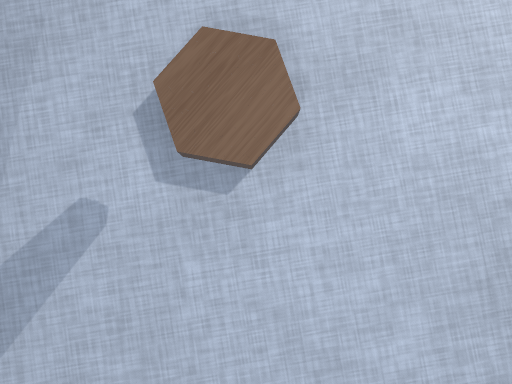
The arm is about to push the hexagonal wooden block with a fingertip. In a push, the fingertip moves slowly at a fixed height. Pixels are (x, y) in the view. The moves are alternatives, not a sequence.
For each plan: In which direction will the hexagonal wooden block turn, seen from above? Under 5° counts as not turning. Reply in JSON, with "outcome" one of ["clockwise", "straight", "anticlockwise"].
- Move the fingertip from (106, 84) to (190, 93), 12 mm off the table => {"outcome": "straight"}
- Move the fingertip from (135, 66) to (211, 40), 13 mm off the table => {"outcome": "clockwise"}
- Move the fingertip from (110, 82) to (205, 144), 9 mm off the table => {"outcome": "anticlockwise"}
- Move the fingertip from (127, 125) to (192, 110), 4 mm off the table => {"outcome": "straight"}
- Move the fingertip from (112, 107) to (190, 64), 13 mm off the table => {"outcome": "clockwise"}
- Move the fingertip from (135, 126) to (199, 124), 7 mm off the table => {"outcome": "anticlockwise"}
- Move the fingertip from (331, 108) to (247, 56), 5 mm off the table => {"outcome": "anticlockwise"}
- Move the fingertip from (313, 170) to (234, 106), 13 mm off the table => {"outcome": "straight"}
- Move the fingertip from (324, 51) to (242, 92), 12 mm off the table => {"outcome": "straight"}
